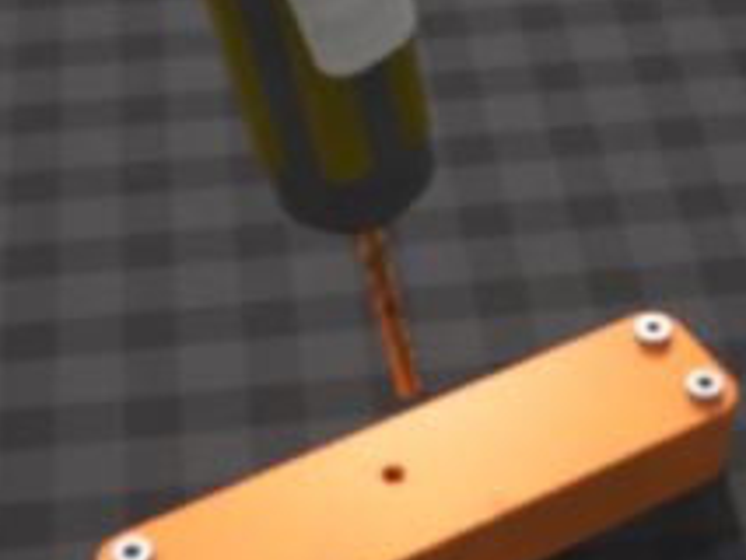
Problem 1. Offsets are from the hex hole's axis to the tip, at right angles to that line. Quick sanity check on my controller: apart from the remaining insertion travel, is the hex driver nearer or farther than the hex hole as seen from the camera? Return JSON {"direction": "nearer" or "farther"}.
{"direction": "farther"}
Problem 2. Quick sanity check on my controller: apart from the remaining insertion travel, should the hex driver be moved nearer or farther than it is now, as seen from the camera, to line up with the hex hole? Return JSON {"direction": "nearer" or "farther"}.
{"direction": "nearer"}
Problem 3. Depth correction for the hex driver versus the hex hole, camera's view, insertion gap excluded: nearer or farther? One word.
nearer
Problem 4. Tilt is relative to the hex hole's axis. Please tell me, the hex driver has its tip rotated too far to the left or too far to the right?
Too far to the right.
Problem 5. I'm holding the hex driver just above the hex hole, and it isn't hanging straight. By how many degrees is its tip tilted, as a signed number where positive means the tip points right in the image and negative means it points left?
8°
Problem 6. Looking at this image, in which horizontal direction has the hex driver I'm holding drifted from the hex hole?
To the right.
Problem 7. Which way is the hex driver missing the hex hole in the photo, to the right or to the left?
It's missing it to the right.
